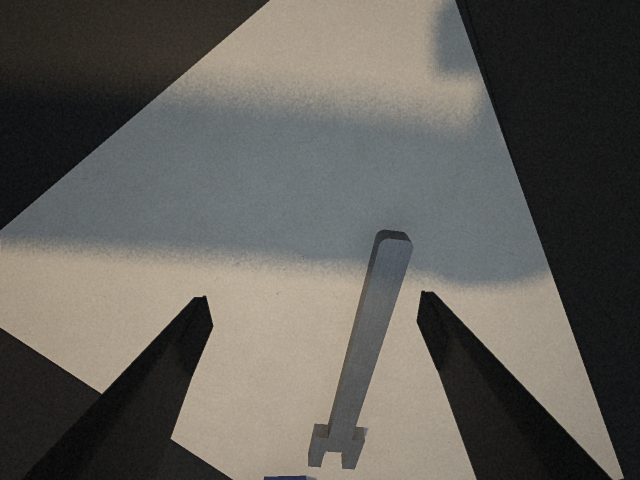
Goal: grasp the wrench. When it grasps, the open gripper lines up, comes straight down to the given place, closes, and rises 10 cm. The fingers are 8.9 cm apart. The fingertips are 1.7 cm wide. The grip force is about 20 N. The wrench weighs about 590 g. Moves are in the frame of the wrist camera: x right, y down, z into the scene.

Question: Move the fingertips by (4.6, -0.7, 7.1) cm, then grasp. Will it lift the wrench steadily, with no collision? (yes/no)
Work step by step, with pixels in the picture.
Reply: Open fingertips: (318, 274) and (452, 271)
Their height above the table: 0.4 cm
Way in: clear.
The fingers overlap it by 0.8 cm from their tips.
Width at the pads: 2.3 cm
Once gripped, the pads press on it about 10° from head-on.
Weight: about 590 g
Center of mass: (353, 384), 10.8 cm horizontally from the middle of where it's gripped
That's more twist than the pads can resist.
Answer: no
